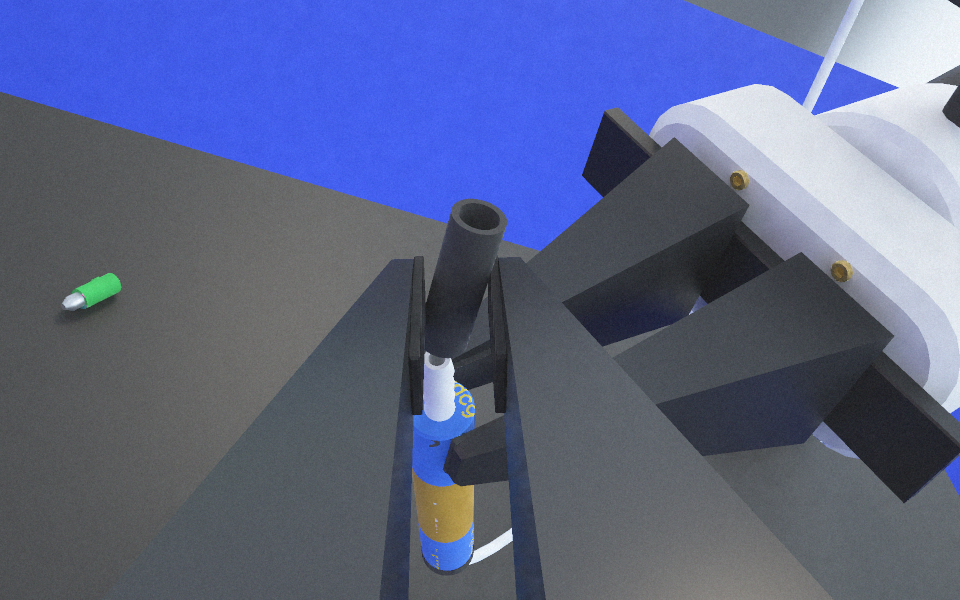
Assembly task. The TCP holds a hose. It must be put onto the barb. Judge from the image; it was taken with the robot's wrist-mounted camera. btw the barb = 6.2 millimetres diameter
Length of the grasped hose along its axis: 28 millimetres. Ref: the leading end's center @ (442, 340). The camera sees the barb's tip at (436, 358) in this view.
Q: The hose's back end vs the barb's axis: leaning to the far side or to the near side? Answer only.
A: far side

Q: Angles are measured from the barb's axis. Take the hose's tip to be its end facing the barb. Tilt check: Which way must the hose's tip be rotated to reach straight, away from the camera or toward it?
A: The tip must be rotated 11° away from the camera.

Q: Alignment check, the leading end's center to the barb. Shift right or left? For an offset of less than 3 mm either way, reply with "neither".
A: neither

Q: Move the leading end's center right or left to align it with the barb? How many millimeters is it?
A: 1.1 mm left
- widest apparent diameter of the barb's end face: 27 px
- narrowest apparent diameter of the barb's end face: 23 px
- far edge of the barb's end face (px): (436, 347)
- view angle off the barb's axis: 32°
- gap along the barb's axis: 6.5 mm
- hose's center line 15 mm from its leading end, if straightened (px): (439, 289)
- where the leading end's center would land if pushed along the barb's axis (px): (443, 360)
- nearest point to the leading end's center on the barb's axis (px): (435, 338)
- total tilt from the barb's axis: 18°
